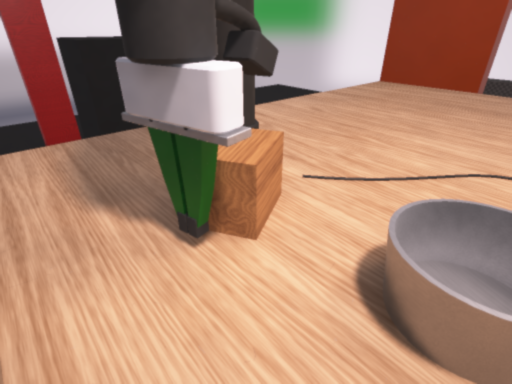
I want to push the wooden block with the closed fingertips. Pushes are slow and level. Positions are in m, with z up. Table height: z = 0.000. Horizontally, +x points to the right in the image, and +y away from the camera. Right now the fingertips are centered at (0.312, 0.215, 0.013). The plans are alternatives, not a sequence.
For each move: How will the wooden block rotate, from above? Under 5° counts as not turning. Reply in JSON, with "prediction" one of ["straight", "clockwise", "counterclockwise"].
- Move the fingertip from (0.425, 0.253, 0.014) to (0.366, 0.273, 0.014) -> {"prediction": "counterclockwise"}
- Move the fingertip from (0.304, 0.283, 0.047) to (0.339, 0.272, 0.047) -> {"prediction": "straight"}
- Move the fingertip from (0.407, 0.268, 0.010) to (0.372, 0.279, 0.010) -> {"prediction": "counterclockwise"}
